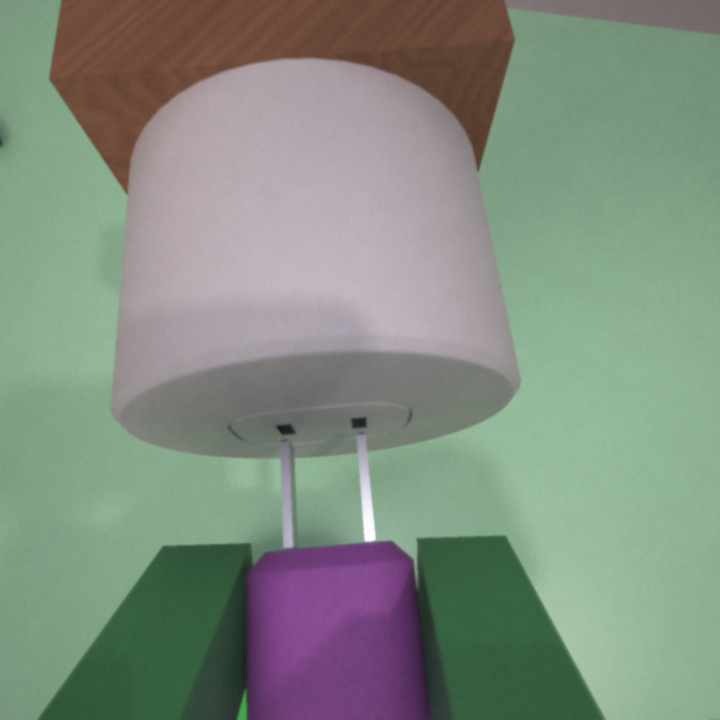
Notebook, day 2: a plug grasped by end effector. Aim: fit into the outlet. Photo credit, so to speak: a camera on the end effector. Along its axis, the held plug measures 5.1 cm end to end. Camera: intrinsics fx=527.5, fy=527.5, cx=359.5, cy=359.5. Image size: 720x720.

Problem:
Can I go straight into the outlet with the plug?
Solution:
Yes. It's lined up and straight, so push it straight in.
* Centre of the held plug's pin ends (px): (324, 439)
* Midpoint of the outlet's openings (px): (322, 426)
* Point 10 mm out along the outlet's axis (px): (326, 485)
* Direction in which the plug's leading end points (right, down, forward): [-0.09, -0.93, 0.35]
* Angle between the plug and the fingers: 59.7°
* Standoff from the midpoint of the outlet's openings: 2.4 mm
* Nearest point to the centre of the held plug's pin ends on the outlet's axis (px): (323, 440)
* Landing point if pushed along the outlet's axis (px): (323, 426)
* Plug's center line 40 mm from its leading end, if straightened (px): (342, 712)
